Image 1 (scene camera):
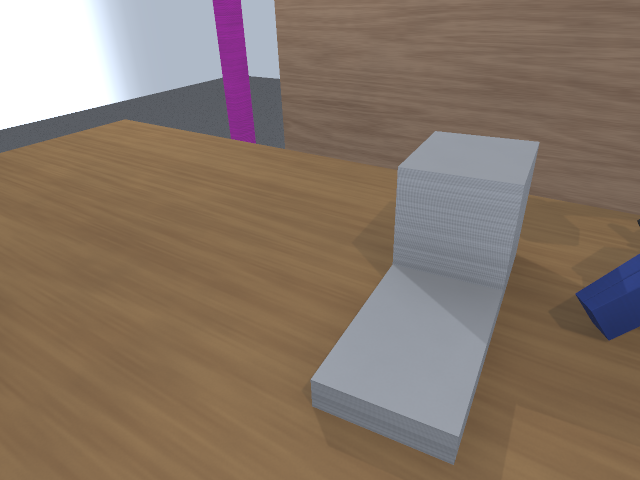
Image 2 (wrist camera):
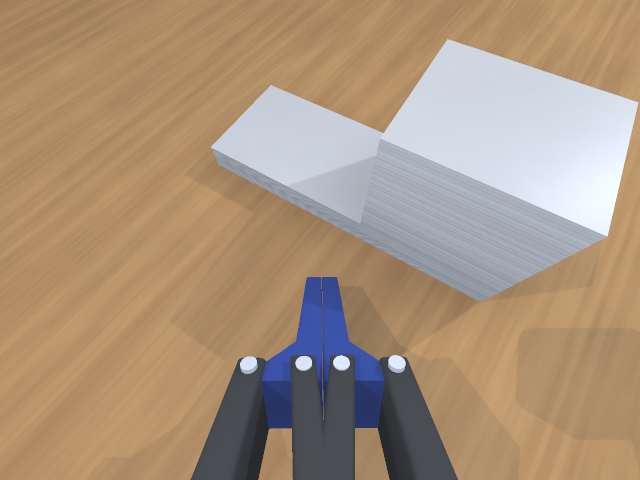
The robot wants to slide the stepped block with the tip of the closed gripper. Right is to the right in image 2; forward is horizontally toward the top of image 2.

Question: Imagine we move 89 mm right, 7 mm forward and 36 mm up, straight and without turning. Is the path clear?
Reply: No.

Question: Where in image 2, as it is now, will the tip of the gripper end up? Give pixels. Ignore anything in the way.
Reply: (599, 247)

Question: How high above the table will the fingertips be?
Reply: 46 mm
